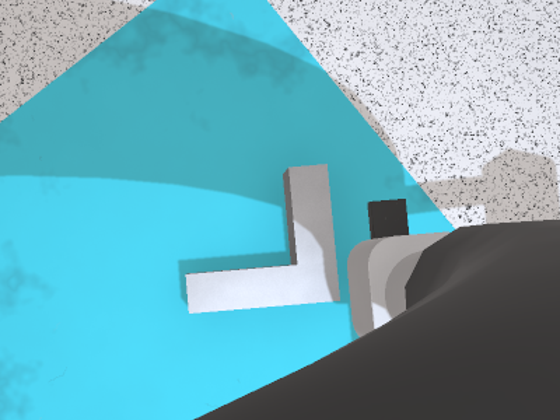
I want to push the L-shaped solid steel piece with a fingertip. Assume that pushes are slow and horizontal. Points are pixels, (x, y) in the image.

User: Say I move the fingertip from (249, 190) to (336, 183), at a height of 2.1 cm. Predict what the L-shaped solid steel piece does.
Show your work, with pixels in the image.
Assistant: In the image, it goes mostly right.
The center of mass is at (279, 258).
The push's line passes above the center of mass.
Pushing right, above the center of mass, turns it clockwise.
Answer: It slides, and turns clockwise by about 30° (seen from above).
